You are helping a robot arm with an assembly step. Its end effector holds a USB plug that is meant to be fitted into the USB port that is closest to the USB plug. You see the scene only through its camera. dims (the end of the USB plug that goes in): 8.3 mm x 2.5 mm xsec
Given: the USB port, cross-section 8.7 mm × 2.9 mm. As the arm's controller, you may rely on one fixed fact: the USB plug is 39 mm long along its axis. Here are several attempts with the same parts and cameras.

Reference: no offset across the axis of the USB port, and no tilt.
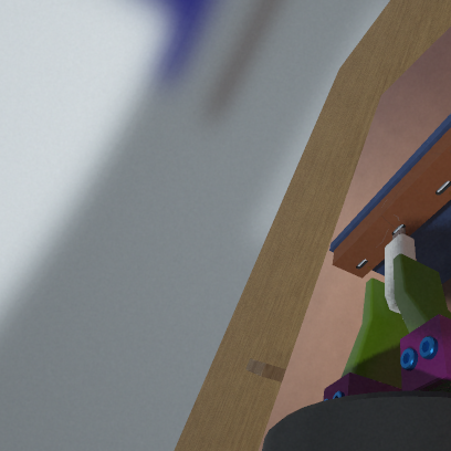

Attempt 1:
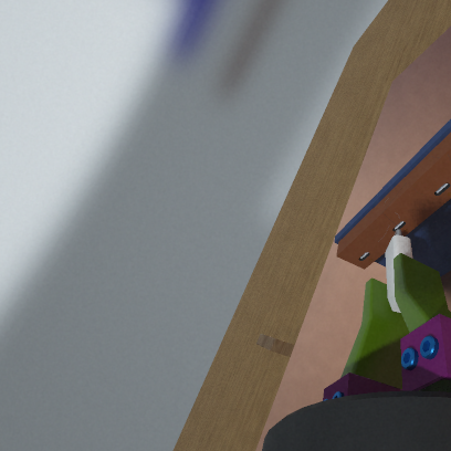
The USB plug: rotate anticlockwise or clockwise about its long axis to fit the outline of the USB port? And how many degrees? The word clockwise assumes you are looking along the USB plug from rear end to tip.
clockwise, 18°

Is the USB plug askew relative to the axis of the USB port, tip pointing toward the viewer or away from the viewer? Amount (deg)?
away, 6°

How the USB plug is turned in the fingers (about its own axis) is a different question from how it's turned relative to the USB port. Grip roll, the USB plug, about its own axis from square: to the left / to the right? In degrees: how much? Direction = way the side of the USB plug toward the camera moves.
left, 18°

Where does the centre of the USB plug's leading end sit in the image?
x=396, y=235

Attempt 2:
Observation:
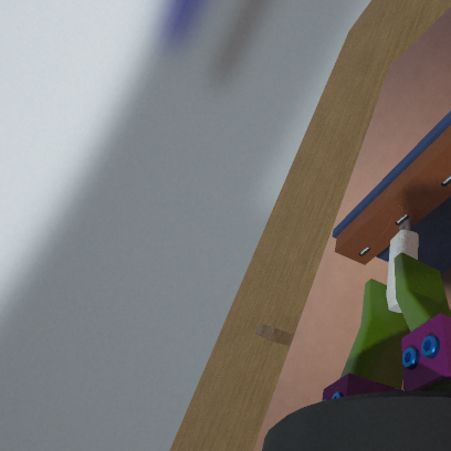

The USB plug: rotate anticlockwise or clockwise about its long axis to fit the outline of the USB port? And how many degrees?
clockwise, 11°

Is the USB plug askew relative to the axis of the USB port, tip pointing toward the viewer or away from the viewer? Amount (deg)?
toward, 8°

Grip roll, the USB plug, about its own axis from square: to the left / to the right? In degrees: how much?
left, 12°

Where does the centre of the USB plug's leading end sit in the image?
x=404, y=223

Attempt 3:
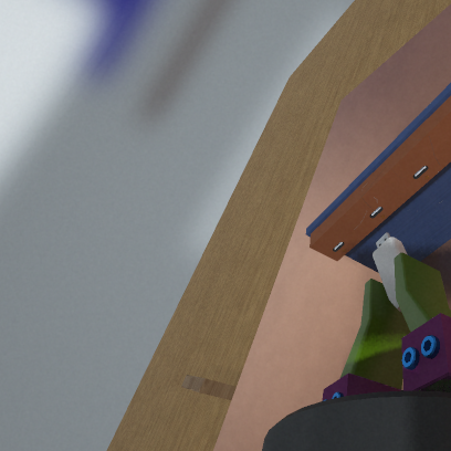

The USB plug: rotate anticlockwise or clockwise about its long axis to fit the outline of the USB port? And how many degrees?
anticlockwise, 3°

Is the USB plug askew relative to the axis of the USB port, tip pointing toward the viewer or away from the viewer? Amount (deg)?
away, 2°

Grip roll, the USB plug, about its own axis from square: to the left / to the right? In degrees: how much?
right, 11°

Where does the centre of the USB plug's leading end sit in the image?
x=382, y=238

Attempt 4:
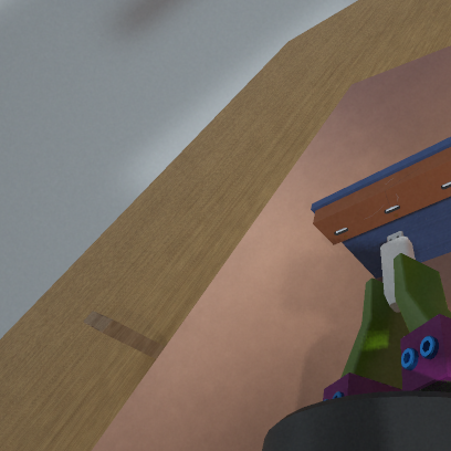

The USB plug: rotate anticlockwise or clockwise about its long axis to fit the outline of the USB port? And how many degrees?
anticlockwise, 1°

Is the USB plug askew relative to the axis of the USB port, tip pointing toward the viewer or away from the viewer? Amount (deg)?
away, 2°

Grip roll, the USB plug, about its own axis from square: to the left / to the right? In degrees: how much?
right, 25°

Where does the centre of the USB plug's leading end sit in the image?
x=394, y=235

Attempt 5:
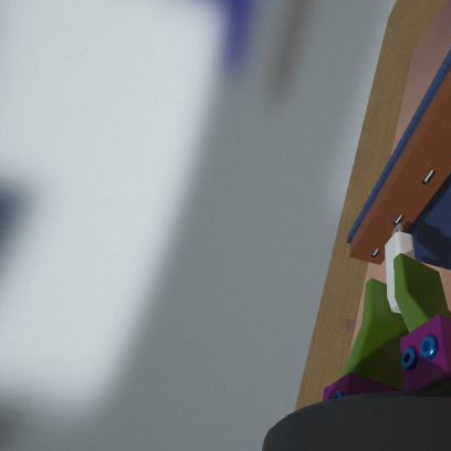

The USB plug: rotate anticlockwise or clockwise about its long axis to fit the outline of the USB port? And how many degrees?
anticlockwise, 3°

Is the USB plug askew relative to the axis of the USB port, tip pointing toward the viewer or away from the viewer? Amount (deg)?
away, 1°

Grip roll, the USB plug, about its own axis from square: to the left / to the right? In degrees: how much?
left, 11°

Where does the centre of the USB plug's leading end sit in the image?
x=397, y=228

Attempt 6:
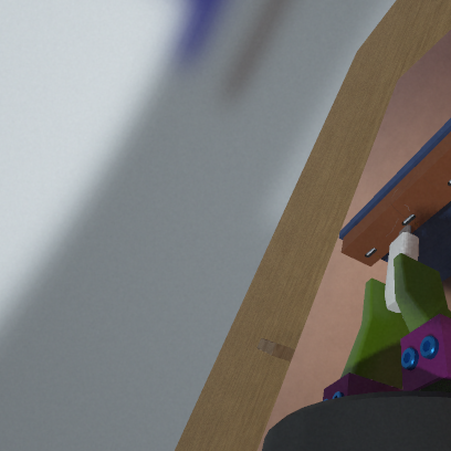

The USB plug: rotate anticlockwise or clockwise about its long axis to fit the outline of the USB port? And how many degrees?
clockwise, 6°

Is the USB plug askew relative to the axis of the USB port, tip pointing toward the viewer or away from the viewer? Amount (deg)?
toward, 2°

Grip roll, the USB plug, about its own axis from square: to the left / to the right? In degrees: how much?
left, 6°

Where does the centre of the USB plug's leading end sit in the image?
x=405, y=229

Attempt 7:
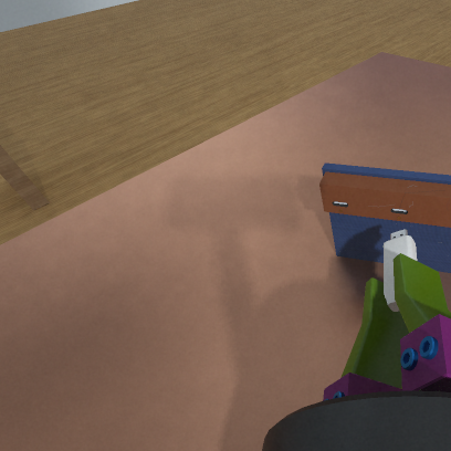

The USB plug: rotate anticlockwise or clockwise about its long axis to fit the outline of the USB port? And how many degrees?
clockwise, 23°

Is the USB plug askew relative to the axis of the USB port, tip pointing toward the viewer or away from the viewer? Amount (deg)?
away, 2°

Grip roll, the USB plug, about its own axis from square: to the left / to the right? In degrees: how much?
right, 29°

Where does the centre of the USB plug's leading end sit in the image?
x=398, y=232
